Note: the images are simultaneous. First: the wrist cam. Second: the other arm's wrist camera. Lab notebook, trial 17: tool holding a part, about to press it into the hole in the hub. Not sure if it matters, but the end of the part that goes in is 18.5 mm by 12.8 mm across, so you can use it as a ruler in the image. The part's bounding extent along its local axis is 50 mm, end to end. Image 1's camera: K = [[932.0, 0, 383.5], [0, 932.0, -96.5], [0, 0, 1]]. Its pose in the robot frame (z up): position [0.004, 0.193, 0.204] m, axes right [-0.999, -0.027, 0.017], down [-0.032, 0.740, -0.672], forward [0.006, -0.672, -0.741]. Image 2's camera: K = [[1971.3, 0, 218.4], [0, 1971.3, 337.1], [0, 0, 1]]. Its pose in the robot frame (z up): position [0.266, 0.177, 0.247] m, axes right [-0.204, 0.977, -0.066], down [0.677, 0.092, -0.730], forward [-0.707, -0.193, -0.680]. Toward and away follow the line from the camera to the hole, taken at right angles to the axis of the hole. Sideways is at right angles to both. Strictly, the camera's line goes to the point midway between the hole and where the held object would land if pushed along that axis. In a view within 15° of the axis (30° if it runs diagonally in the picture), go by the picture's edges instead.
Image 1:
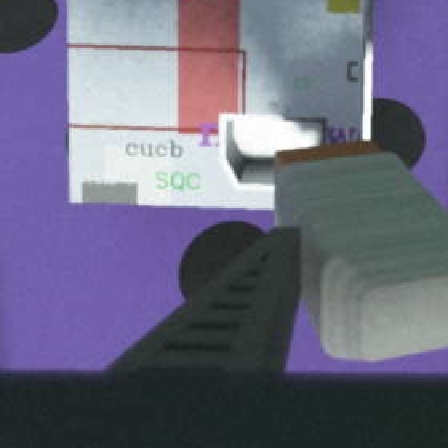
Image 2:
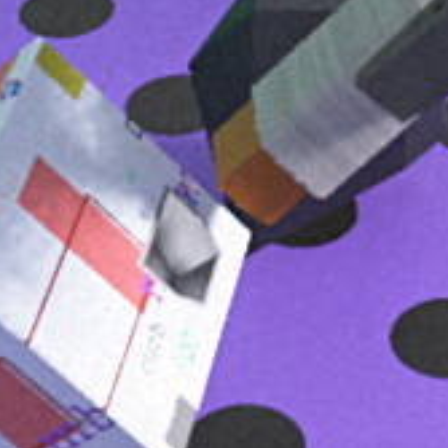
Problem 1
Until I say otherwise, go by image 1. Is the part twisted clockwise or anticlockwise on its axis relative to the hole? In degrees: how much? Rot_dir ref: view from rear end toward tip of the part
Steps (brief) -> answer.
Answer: Across its tip, its midline runs from (274, 183) to (370, 170)
Matched to the hole, that would run from (274, 181) to (370, 172)
So it's rolled about 1° anticlockwise
=> Anticlockwise, 1 degree

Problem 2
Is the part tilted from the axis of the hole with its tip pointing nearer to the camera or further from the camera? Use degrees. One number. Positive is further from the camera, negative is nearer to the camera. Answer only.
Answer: 6

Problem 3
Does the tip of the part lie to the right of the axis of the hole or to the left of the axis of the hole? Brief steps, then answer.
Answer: Tip at (323, 176), hole at (272, 153)
Gap along the axis ≈ 10.2 mm
Pushed straight in, it lands at (327, 155)
Its miss has a component of 53.1 px to the right
Scale that way ≈ 5.06 px/mm
Offset = 53.1 / 5.06 = 10.5 mm
=> Right
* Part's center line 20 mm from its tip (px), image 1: (353, 222)
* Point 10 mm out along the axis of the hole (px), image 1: (266, 174)
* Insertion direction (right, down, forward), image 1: [0.01, -0.13, 0.99]
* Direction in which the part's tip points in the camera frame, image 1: [-0.31, -0.11, 0.94]
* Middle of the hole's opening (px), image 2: (184, 252)
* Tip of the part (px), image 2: (240, 184)
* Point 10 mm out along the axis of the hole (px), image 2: (226, 226)
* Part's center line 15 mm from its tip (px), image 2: (305, 126)
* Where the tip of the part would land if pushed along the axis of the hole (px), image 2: (197, 211)
